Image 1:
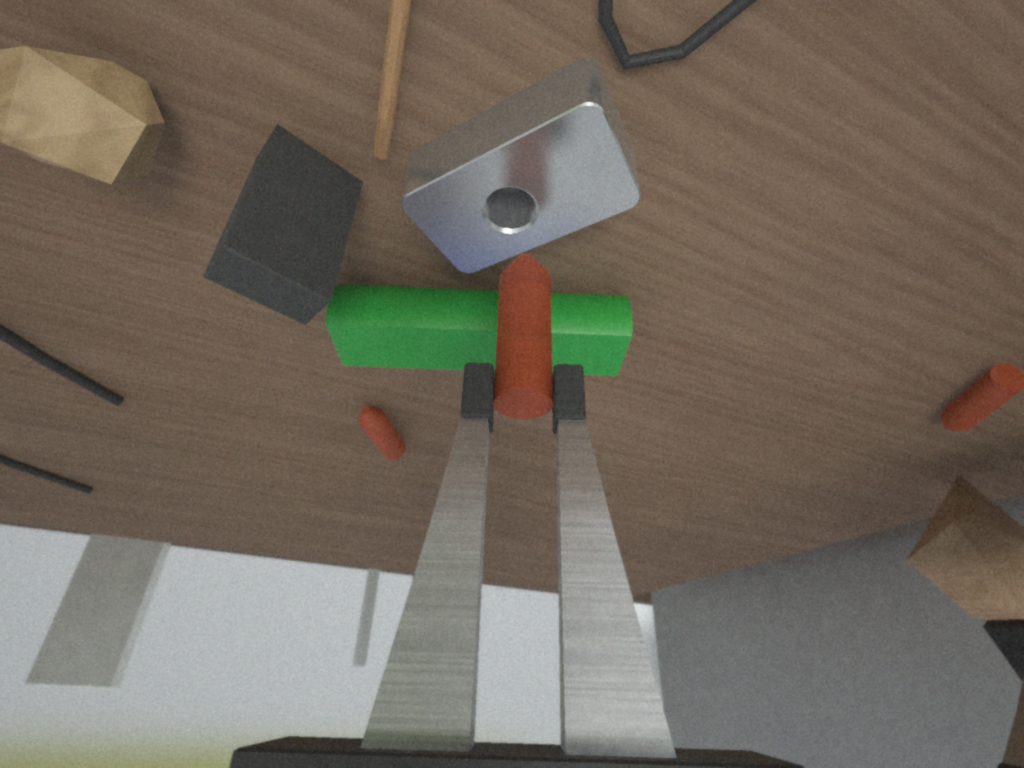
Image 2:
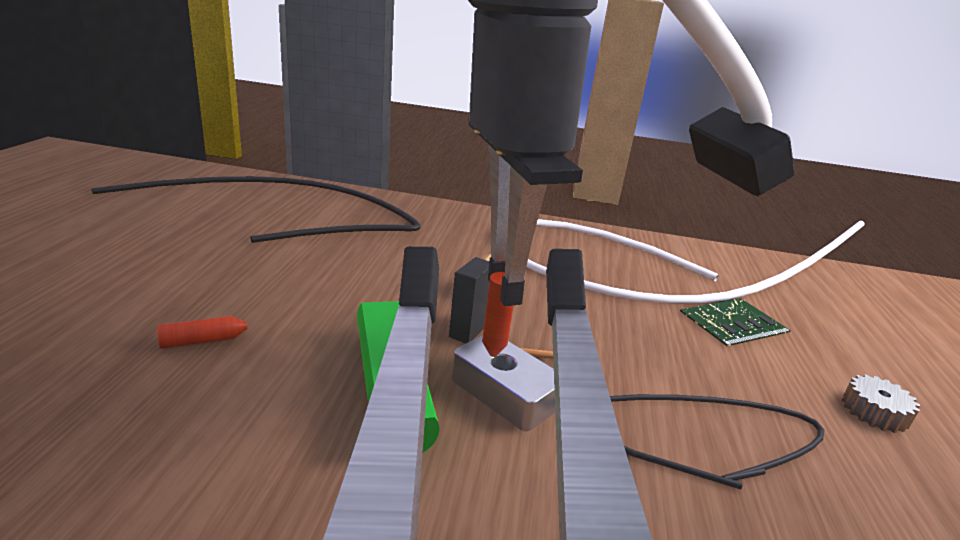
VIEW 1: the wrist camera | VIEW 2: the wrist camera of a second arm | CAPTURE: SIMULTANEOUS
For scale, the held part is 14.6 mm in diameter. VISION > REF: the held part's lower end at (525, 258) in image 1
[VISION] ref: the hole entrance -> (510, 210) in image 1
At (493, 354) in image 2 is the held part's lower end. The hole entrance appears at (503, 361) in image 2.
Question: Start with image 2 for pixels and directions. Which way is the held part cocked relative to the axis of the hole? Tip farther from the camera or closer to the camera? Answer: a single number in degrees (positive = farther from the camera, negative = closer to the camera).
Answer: 0
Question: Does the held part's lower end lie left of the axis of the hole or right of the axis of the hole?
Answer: Left
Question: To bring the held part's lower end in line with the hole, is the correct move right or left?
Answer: Right
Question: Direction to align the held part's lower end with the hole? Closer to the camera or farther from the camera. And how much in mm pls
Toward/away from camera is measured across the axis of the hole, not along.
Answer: 8.0 mm farther
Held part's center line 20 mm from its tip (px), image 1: (524, 311)
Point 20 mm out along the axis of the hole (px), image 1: (508, 260)
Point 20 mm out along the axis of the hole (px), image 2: (507, 333)
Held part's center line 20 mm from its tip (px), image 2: (497, 325)
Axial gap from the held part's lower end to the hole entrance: 9.8 mm
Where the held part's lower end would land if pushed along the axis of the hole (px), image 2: (491, 368)
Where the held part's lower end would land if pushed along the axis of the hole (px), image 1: (526, 235)
